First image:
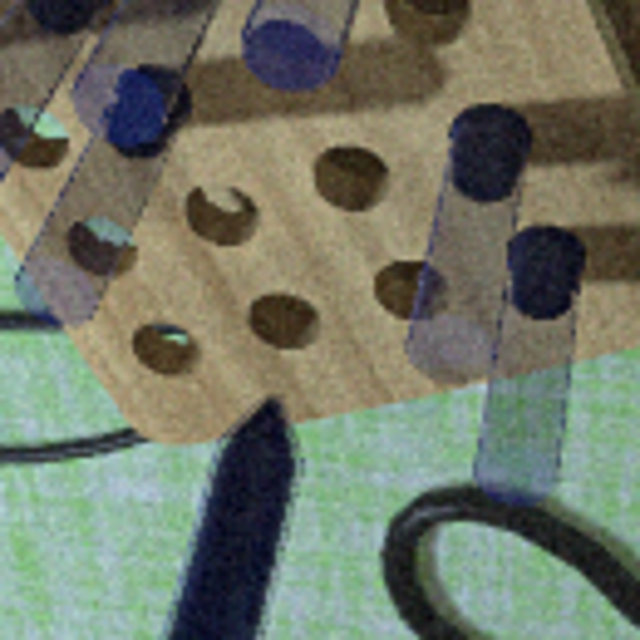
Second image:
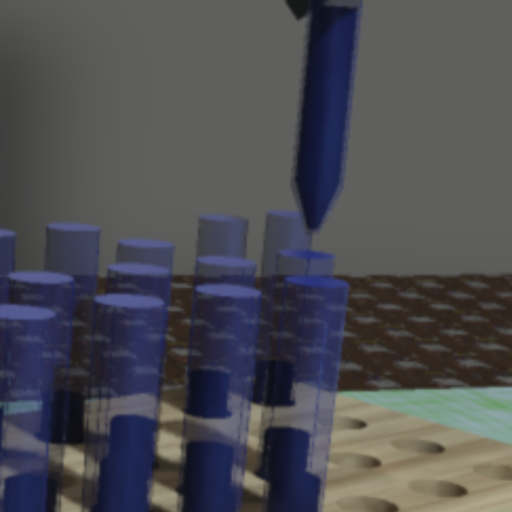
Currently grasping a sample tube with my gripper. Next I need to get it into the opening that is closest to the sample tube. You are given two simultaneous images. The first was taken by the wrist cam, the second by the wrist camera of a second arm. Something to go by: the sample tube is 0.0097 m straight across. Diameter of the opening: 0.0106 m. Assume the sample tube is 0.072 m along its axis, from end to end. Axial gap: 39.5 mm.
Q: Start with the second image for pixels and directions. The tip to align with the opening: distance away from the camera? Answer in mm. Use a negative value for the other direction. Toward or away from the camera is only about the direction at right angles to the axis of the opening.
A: 1
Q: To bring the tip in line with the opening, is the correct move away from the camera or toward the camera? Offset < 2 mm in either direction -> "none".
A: none
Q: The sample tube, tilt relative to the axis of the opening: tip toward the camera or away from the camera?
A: toward
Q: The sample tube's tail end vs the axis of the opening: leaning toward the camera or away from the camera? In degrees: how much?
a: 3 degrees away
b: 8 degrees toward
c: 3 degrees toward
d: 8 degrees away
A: a
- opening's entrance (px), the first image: (351, 178)
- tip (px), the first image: (273, 400)
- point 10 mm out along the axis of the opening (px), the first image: (337, 225)
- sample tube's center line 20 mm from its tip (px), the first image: (239, 536)
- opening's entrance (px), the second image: (276, 435)
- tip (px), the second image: (312, 233)
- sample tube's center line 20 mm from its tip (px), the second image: (323, 123)
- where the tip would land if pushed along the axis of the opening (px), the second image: (290, 437)
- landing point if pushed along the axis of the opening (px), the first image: (339, 191)
